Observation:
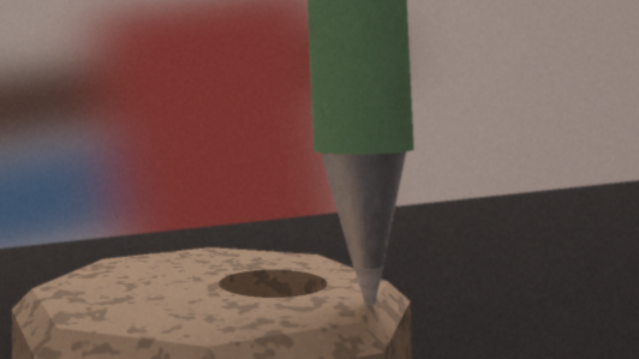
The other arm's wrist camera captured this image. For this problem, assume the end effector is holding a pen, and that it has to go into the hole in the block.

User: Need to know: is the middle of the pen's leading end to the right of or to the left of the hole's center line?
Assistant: Right
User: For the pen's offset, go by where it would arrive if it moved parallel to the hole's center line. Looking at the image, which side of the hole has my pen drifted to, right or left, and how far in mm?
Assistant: Right, 11.2 mm
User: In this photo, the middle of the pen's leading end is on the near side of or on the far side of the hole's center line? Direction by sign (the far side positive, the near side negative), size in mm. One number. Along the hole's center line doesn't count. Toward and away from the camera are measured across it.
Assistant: -9.2
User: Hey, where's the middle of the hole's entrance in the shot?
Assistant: (272, 282)
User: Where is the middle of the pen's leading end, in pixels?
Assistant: (369, 304)
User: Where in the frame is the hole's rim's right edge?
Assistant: (327, 283)
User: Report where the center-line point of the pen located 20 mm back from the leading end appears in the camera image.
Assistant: (361, 123)
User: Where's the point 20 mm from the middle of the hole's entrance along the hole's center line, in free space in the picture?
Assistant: (267, 123)
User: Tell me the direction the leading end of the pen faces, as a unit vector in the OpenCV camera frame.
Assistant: [0.03, 1.00, -0.05]
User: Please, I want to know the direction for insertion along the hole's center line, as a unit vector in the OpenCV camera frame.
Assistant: [0.03, 1.00, -0.05]
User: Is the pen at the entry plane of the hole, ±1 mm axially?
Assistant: Yes
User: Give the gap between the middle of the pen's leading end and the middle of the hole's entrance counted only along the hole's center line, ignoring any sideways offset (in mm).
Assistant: 0.2
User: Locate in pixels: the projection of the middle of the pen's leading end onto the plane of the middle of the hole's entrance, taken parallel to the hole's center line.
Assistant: (369, 305)
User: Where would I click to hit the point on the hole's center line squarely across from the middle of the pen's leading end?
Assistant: (272, 281)
